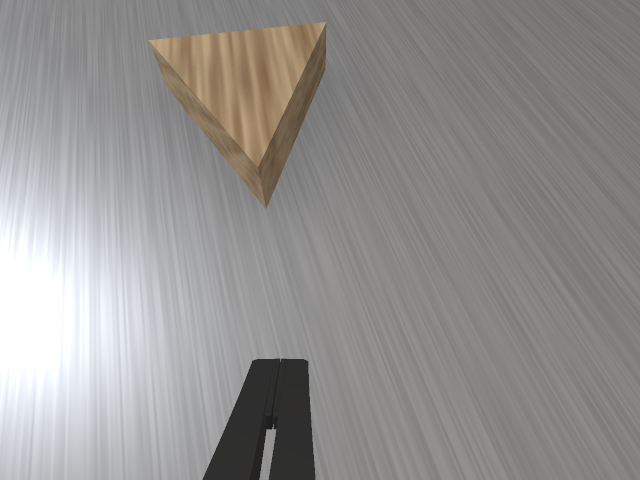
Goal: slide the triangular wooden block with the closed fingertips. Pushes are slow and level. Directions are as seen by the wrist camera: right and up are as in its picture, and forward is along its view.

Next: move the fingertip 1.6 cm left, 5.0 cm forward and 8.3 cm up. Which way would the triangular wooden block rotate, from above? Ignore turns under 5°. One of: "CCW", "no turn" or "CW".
no turn
